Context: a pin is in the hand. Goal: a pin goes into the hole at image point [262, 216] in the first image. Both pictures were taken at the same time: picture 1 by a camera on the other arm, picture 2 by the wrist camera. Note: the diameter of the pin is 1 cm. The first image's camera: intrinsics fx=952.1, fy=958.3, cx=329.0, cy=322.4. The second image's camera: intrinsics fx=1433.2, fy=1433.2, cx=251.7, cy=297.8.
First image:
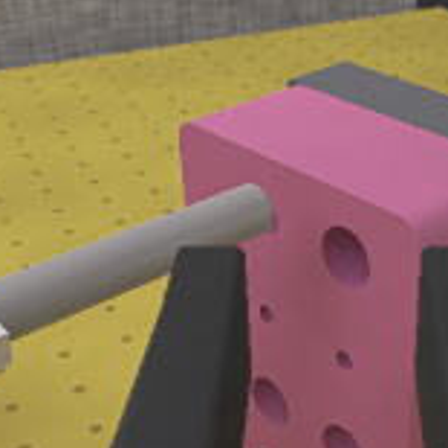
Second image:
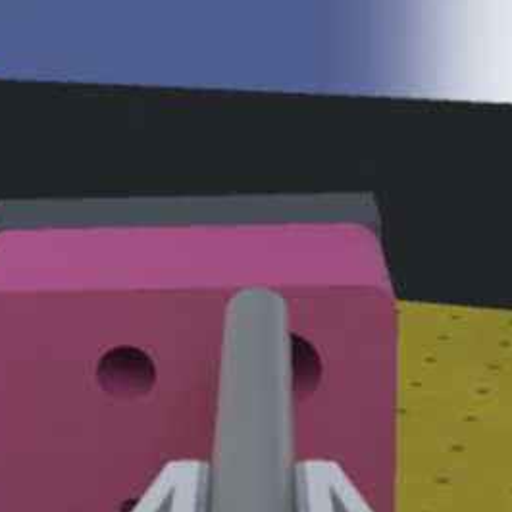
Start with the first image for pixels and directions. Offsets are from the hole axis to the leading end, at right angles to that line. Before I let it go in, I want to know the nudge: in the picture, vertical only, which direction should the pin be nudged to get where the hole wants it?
Down
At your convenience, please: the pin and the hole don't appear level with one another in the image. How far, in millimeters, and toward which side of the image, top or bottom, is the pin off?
Toward the top, 1.9 mm
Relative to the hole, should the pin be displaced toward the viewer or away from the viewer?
Away from the viewer
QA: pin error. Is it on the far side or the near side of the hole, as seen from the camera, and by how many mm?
Near side, 28.8 mm
